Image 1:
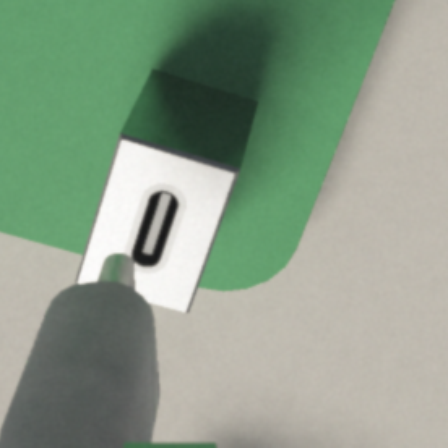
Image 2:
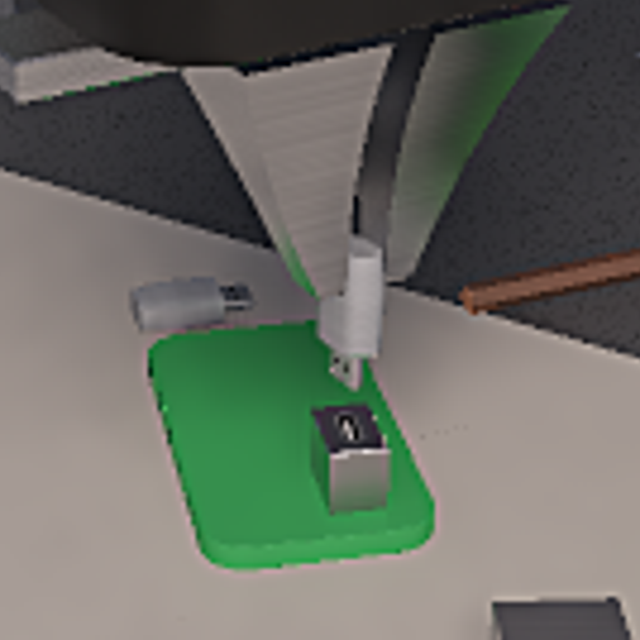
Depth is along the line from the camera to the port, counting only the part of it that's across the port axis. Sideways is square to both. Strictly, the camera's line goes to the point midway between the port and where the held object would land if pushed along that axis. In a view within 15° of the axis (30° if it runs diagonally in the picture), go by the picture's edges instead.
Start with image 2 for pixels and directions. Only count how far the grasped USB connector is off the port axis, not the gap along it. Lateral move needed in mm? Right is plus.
0.7 mm
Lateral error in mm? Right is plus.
-0.7 mm
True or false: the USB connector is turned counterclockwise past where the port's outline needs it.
True
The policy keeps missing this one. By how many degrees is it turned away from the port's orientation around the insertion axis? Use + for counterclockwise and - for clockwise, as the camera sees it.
19°
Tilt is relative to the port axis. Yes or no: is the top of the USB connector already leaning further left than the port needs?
no
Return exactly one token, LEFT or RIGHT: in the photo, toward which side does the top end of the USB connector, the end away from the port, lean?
RIGHT
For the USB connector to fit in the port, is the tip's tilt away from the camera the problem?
No
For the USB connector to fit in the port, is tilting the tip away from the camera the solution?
Yes
